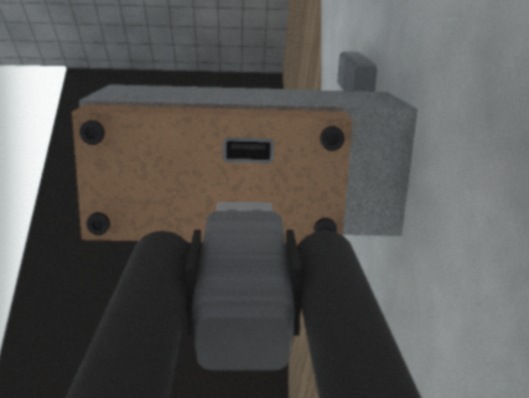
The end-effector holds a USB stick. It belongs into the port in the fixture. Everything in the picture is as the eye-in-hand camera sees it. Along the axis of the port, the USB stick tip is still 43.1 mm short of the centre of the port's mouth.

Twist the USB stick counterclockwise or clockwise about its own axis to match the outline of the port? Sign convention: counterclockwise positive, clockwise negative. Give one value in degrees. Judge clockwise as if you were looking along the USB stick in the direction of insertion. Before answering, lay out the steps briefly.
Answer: Across its tip, its midline runs from (217, 211) to (271, 211)
Matched to the port, that would run from (217, 210) to (271, 212)
So it's rolled about 1° counterclockwise
=> -1
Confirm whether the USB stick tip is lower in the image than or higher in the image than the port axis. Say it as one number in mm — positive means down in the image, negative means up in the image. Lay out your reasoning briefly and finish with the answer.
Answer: Tip at (244, 211), port at (248, 150)
Gap along the axis ≈ 43.1 mm
Pushed straight in, it lands at (245, 164)
Its miss has a component of 14.4 px down in the image
Scale that way ≈ 3.41 px/mm
Offset = 14.4 / 3.41 = 4.2 mm
=> 4.2
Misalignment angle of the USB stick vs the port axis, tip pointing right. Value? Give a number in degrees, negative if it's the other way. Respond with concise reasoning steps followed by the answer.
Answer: Tip at (244, 211)
50 mm back along its center line: (243, 339)
If it were straight, that would be at (242, 321)
The difference has a component of 0.8 px right
At about 6.97 px/mm, that's 0.8 / 6.97 = 0.1 mm
Its back end leans asin(0.1 / 50) = 0° that way
=> 0
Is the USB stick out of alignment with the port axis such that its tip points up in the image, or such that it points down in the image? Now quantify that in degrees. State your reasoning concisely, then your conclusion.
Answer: Tip at (244, 211)
50 mm back along its center line: (243, 339)
If it were straight, that would be at (242, 321)
The difference has a component of 17.9 px down in the image
At about 6.15 px/mm, that's 17.9 / 6.15 = 2.9 mm
Its back end leans asin(2.9 / 50) = 3° that way, so its tip points up in the image
=> 3 deg up
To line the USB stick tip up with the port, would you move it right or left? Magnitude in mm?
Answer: 0.9 mm right
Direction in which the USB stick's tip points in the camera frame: [0.00, -0.40, 0.91]
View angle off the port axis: 12 deg
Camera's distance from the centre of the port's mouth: 17.2 cm
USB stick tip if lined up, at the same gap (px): (248, 193)
